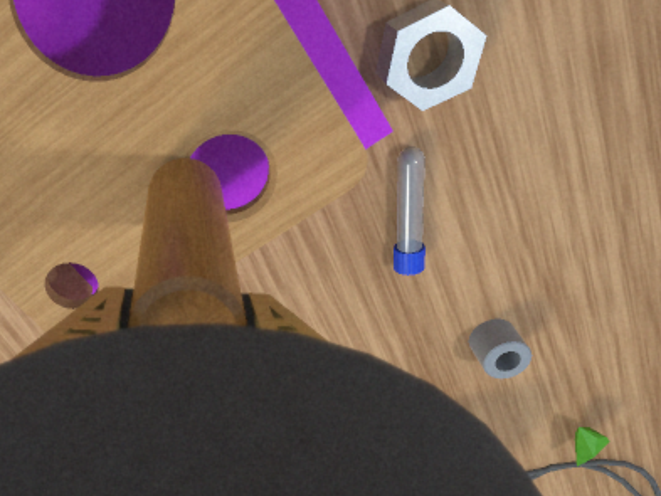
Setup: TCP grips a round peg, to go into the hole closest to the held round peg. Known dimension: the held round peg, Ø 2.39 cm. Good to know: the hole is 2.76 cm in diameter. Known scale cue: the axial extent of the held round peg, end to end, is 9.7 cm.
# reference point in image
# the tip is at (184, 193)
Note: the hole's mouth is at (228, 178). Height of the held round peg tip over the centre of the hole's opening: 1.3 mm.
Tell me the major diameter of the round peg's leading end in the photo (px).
61 px

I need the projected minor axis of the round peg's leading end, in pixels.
59 px

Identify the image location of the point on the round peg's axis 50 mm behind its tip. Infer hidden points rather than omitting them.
(185, 248)

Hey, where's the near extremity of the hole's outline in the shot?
(224, 136)

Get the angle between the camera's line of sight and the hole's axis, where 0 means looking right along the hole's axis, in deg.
23 deg

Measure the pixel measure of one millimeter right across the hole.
3.1

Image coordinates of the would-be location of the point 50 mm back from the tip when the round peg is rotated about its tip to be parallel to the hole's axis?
(188, 269)

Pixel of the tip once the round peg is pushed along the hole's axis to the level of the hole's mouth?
(184, 191)

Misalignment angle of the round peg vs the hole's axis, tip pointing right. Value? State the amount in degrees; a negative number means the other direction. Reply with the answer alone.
0

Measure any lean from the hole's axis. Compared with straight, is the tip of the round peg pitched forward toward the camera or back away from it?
The tip is pitched back away from the camera.

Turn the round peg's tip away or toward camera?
toward

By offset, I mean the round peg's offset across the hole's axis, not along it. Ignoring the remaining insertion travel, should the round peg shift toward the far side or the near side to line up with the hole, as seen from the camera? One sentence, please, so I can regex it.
It should shift toward the near side.

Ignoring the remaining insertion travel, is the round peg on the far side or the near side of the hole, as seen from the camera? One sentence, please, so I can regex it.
It is on the far side.
